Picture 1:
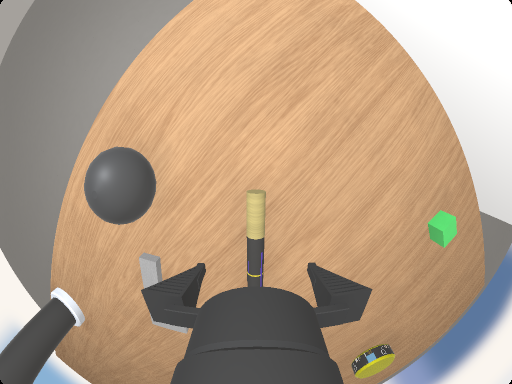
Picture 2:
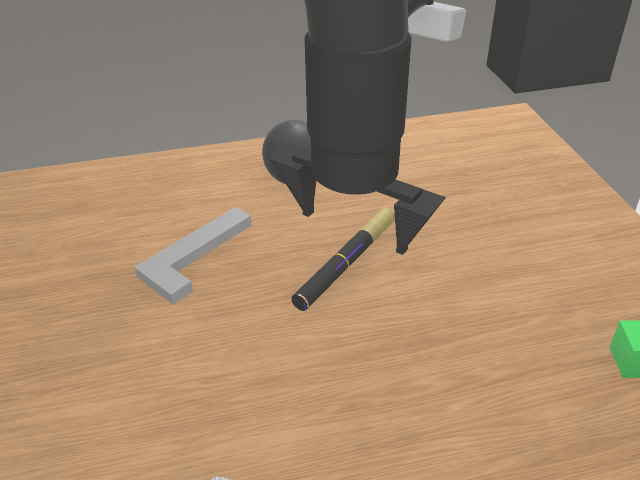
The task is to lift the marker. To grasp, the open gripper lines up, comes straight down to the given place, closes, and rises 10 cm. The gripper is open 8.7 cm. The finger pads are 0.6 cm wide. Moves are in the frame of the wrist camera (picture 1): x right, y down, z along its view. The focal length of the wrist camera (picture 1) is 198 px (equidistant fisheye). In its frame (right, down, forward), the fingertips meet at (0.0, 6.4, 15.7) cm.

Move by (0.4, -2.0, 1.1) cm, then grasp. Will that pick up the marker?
No.

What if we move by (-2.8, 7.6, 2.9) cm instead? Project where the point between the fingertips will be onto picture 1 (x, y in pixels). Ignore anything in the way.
(230, 318)
